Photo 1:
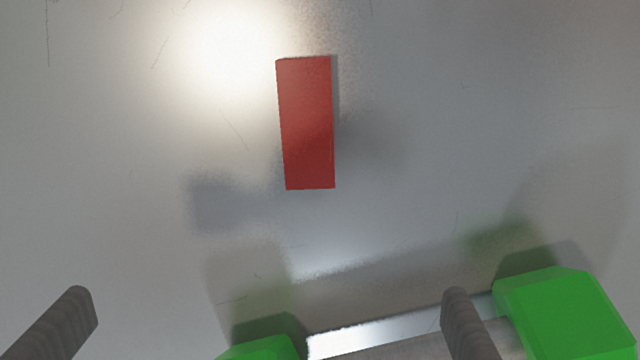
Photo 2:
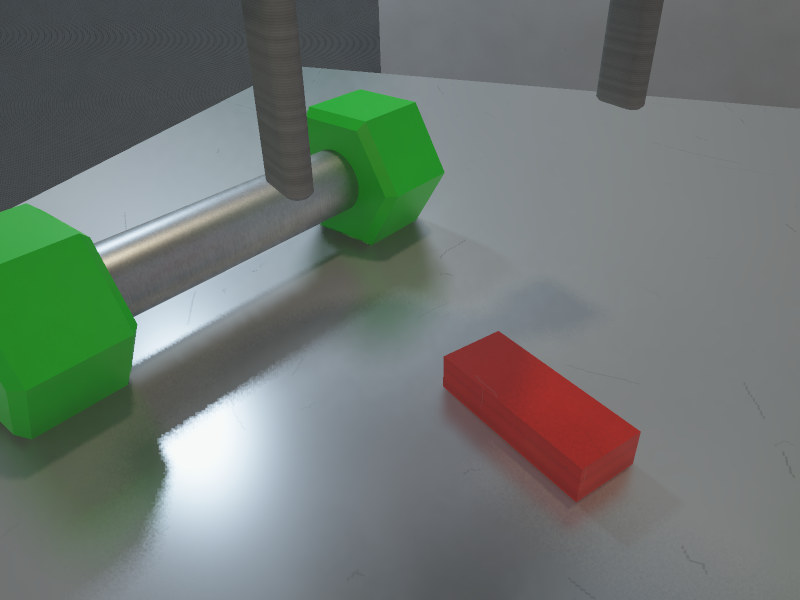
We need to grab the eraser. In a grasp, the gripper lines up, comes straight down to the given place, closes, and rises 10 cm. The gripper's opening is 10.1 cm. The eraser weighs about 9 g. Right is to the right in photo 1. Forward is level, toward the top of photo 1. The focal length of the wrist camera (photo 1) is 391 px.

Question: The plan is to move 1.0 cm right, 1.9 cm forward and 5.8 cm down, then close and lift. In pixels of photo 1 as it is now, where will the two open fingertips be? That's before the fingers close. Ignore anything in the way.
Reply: [189, 176] and [432, 174]

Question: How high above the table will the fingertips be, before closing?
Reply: 0.5 cm

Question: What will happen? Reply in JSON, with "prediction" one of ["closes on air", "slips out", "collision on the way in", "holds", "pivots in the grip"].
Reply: {"prediction": "holds"}
